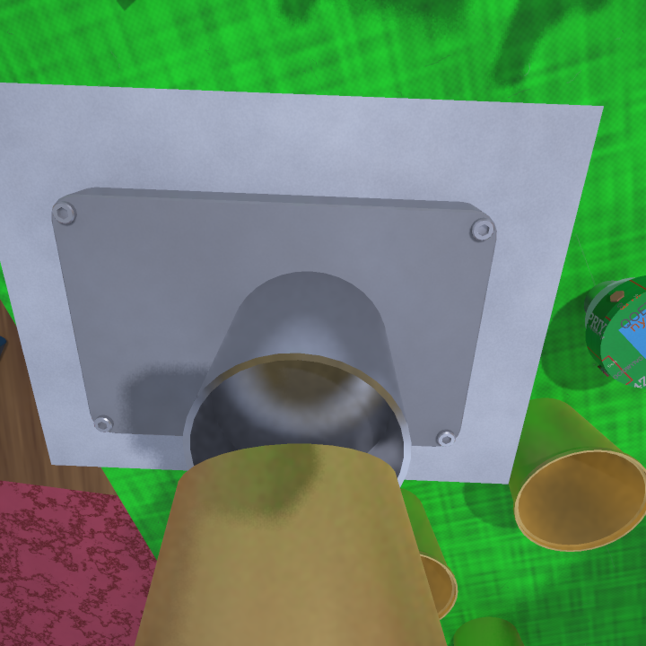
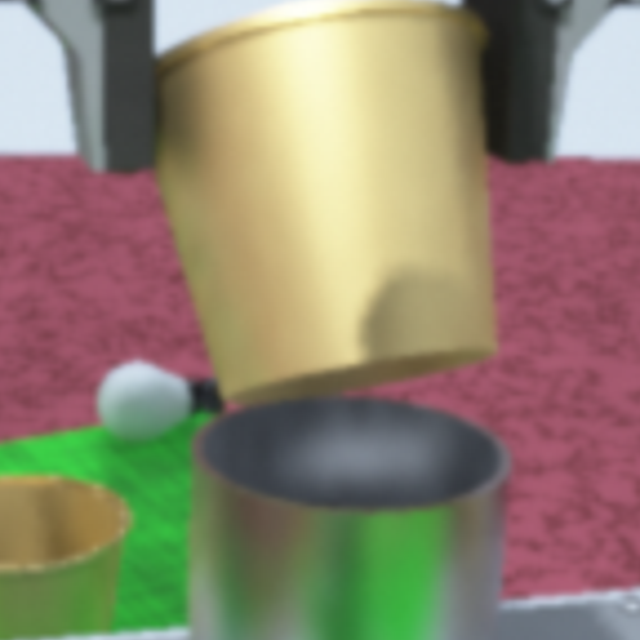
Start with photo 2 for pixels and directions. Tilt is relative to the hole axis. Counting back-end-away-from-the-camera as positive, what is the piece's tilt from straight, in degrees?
24 degrees
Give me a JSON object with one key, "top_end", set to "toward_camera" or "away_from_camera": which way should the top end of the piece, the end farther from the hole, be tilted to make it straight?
{"top_end": "toward_camera"}
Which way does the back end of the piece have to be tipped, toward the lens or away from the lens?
Toward the lens
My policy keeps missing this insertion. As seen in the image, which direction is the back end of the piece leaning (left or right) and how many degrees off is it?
Left, 13 degrees
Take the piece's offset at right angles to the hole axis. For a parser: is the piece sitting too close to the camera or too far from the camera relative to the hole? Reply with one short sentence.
It is too close to the camera.
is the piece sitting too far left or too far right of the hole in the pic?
too far right
